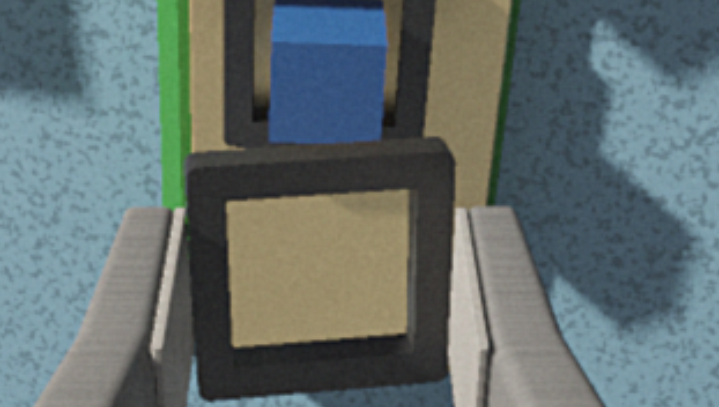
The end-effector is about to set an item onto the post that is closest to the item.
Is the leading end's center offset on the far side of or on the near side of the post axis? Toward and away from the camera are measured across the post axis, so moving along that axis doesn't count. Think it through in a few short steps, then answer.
Leading end at (318, 261), post at (326, 94)
Gap along the axis ≈ 34.3 mm
Pushed straight on, it lands at (319, 117)
Its miss has a component of 23.0 px to the far side
Scale that way ≈ 6.37 px/mm
Offset = 23.0 / 6.37 = 3.6 mm
Answer: far side
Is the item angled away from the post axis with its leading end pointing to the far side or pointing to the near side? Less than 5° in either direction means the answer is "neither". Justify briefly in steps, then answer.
Leading end at (318, 261)
10 mm back along its center line: (330, 302)
If it were straight, that would be at (317, 313)
The difference has a component of 9.8 px to the near side
At about 7.25 px/mm, that's 9.8 / 7.25 = 1.4 mm
Its back end leans asin(1.4 / 10) = 8° that way, so its leading end points to the far side
Answer: far side
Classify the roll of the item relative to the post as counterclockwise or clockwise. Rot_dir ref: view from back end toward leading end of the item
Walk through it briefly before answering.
Across its leading end, its midline runs from (189, 270) to (443, 251)
Matched to the post, that would run from (189, 266) to (443, 256)
So it's rolled about 2° counterclockwise
Answer: counterclockwise
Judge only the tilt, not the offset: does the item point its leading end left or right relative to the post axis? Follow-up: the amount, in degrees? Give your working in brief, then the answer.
Leading end at (318, 261)
10 mm back along its center line: (330, 302)
If it were straight, that would be at (317, 313)
The difference has a component of 12.7 px right
At about 9.07 px/mm, that's 12.7 / 9.07 = 1.4 mm
Its back end leans asin(1.4 / 10) = 8° that way, so its leading end points left
Answer: 8° left
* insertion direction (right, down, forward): [0.00, -0.52, 0.85]
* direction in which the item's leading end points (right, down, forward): [-0.14, -0.40, 0.91]
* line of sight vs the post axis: 28°
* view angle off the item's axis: 28°
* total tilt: 11°
